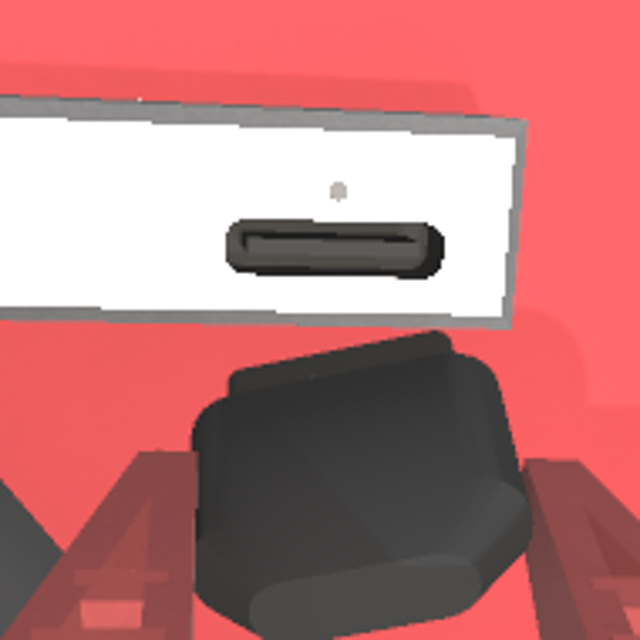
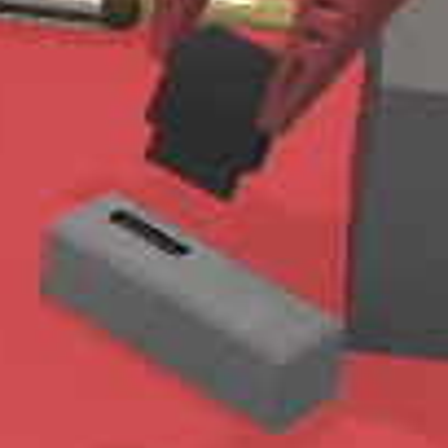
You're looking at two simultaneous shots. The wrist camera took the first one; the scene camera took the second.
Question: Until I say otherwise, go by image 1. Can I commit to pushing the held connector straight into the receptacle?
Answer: Not yet. Swing the held connector's tail end 5 degrees right and 21 degrees toward the top of the picture, pivoting on its tip. Roll it 16 degrees clockwise, as seen from its tail end. Move the held connector 1.1 mm right and 9.9 mm toward the top of the picture. Then slide it straight in.
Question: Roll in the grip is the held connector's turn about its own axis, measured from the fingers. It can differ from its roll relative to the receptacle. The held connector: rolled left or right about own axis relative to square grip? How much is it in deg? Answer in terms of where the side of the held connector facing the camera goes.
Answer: 15 degrees left
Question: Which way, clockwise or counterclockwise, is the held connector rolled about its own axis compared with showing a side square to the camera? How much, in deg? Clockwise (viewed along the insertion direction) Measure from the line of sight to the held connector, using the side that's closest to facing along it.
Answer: 6 degrees counterclockwise
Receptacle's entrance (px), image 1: (335, 248)
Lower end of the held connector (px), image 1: (340, 370)
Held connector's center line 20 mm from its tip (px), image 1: (354, 502)
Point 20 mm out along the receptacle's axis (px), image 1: (373, 275)
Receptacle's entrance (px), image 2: (148, 233)
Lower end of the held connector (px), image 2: (186, 178)
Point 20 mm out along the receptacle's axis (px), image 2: (155, 153)
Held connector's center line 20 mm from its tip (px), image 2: (222, 94)
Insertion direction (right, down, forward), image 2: [-0.08, 0.85, 0.52]
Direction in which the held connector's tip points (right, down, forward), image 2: [-0.38, 0.88, 0.29]
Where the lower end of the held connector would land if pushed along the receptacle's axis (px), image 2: (182, 218)
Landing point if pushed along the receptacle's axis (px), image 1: (324, 351)
